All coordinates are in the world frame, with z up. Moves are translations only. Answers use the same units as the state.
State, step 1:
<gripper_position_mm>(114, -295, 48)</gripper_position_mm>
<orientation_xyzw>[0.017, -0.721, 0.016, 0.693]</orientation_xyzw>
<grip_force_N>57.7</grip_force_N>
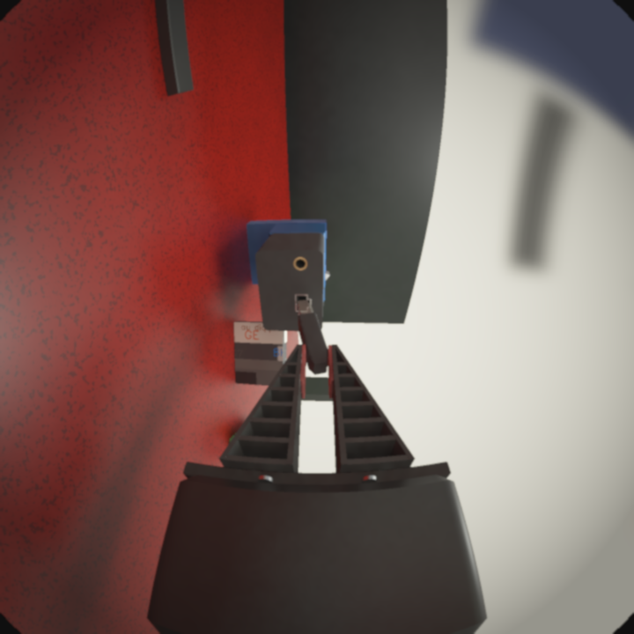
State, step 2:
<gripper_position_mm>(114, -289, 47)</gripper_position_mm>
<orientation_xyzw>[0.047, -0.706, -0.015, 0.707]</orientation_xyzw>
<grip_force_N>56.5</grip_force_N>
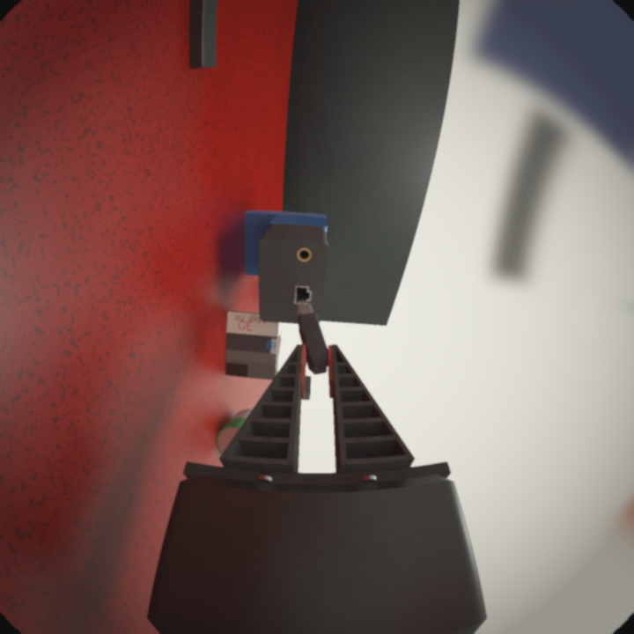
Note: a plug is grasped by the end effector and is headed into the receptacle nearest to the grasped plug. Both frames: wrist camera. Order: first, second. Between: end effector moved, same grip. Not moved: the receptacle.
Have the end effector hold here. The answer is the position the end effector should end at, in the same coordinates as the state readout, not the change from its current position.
(114, -289, 47)
